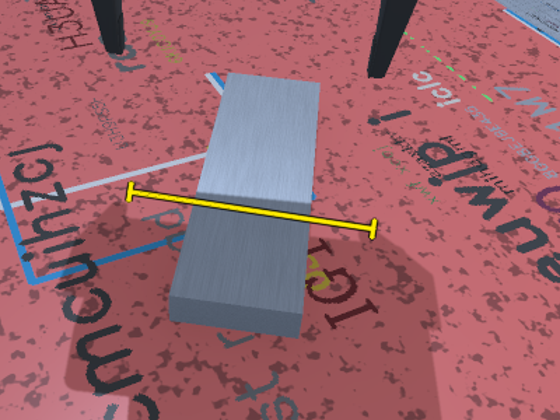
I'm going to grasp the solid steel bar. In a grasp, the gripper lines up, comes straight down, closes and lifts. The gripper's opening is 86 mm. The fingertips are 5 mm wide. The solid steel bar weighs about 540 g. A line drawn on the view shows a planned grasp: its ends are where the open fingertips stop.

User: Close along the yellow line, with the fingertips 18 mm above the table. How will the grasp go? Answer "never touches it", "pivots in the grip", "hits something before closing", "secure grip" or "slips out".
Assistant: never touches it
